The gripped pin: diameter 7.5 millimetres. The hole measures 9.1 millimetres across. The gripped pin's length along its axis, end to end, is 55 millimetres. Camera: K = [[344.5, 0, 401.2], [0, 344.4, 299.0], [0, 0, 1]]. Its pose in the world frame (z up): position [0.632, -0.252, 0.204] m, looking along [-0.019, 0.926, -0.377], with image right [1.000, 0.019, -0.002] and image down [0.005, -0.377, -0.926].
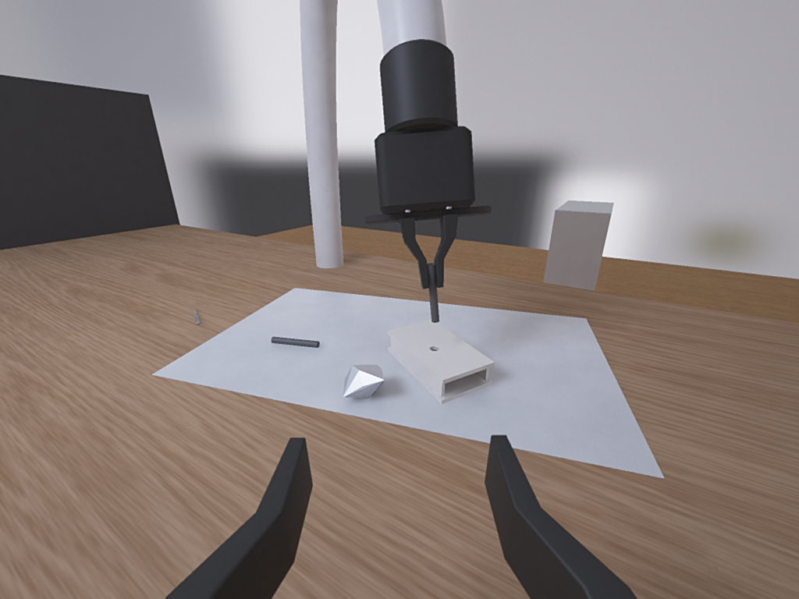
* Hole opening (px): [434, 348]
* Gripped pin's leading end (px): [435, 321]
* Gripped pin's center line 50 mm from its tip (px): [431, 269]
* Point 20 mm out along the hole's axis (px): [435, 329]
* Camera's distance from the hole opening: 33.5 cm
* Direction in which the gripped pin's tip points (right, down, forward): [0.11, 0.92, 0.38]
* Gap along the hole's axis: 2.9 cm
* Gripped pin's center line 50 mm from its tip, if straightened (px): [437, 269]
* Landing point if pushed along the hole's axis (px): [434, 348]
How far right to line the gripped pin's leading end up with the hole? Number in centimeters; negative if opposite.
0.0
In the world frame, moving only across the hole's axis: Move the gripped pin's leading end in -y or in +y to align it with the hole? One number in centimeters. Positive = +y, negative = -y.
0.0
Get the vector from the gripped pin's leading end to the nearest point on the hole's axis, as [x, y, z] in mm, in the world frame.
[0.0, -0.2, 0.0]
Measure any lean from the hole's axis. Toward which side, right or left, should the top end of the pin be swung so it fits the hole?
right
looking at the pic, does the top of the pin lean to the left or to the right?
left
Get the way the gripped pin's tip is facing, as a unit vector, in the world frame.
[0.11, 0.00, -0.99]
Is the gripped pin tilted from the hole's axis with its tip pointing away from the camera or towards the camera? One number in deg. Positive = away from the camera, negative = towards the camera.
+0.8
